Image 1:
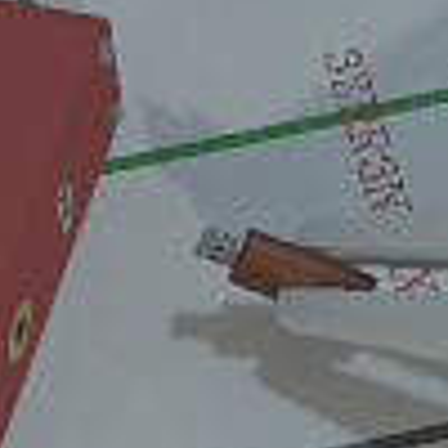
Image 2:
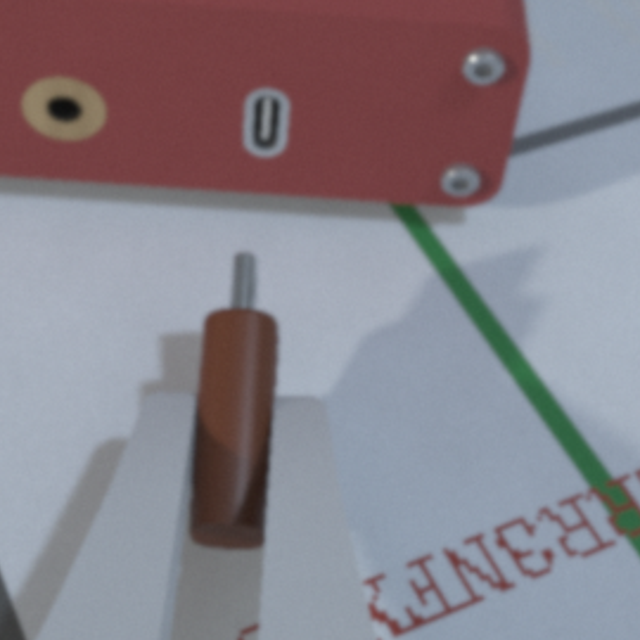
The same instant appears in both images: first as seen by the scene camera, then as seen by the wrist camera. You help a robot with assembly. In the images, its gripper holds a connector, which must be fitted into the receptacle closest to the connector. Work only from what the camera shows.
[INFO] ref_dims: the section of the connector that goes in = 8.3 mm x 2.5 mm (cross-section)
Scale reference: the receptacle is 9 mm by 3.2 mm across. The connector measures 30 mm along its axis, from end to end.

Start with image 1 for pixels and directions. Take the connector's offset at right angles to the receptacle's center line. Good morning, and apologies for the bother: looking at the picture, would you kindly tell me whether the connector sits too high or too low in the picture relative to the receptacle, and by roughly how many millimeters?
Too low, by 1.0 mm
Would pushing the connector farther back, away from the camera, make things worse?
No
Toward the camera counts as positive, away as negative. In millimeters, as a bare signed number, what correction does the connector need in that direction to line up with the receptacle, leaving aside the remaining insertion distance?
-0.6
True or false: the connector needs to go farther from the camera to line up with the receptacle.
True
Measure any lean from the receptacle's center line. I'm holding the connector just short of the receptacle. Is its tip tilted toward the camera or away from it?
Toward the camera.
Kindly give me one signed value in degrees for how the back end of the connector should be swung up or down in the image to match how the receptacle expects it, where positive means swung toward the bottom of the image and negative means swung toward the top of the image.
-10°
